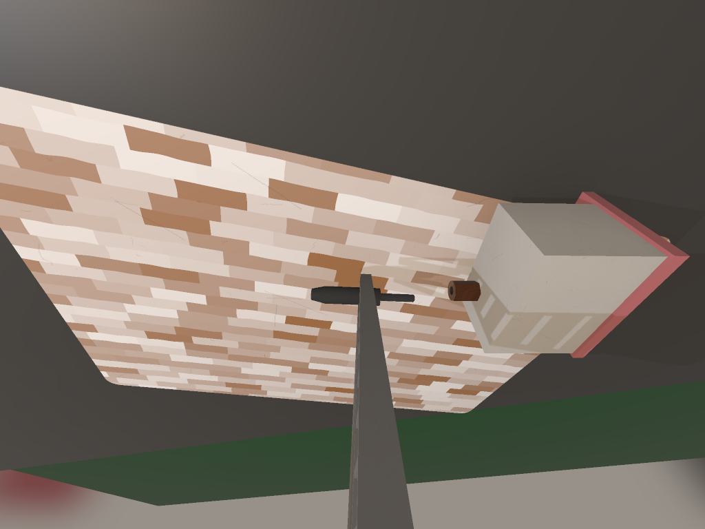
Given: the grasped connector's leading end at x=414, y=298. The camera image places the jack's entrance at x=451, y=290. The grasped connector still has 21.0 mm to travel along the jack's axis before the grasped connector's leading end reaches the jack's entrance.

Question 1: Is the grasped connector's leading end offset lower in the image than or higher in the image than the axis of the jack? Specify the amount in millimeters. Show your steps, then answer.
Tip at x=414, y=298, jack at x=451, y=290
Gap along the axis ≈ 21.0 mm
Pushed straight in, it lands at x=454, y=298
Its miss has a component of 7.9 px down in the image
Scale that way ≈ 1.91 px/mm
Offset = 7.9 / 1.91 = 4.1 mm
Answer: 4.1 mm lower

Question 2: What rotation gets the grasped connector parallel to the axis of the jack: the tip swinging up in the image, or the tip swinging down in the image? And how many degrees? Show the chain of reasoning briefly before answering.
Tip at x=414, y=298
50 mm back along its center line: x=317, y=294
If it were straight, that would be at x=317, y=297
The difference has a component of 3.4 px up in the image
At about 1.96 px/mm, that's 3.4 / 1.96 = 1.7 mm
Its tail end leans asin(1.7 / 50) = 2° that way, so its tip points down in the image
Answer: 2° up

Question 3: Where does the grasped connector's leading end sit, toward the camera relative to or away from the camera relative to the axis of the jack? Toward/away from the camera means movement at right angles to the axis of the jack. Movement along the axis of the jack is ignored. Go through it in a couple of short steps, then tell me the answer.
Tip at x=414, y=298, jack at x=451, y=290
Gap along the axis ≈ 21.0 mm
Pushed straight in, it lands at x=454, y=298
Its miss has a component of 2.4 px toward the camera
Scale that way ≈ 0.74 px/mm
Offset = 2.4 / 0.74 = 3.2 mm
Answer: Toward

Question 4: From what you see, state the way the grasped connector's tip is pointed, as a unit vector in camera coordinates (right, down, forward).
[1.00, 0.04, 0.02]
